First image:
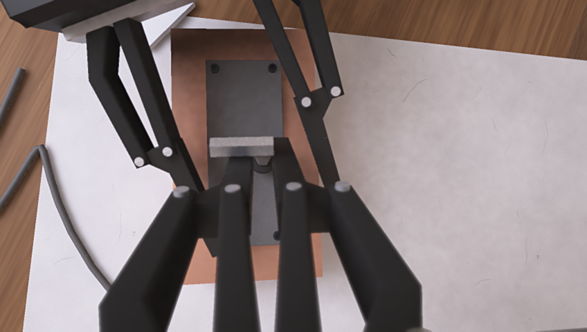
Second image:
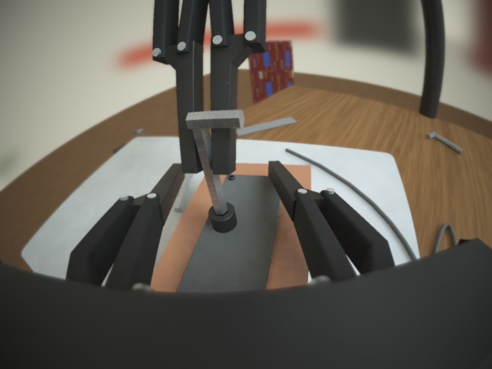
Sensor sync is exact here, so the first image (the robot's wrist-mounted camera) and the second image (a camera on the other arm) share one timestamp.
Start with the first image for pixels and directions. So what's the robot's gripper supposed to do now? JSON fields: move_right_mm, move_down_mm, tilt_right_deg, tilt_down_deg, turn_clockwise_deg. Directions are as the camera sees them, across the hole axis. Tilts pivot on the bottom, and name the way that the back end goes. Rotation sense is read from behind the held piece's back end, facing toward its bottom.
{"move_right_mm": 0.0, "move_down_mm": -0.1, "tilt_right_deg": 0, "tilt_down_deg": 0, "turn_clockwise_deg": 0}
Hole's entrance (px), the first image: (262, 158)
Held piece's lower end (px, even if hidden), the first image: (262, 158)
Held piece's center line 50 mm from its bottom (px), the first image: (262, 148)
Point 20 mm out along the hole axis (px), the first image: (262, 155)
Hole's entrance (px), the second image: (221, 210)
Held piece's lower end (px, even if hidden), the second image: (221, 210)
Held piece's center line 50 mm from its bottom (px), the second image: (202, 135)
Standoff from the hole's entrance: 0.2 mm
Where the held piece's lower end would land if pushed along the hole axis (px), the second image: (221, 210)
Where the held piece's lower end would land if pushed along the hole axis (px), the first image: (262, 158)
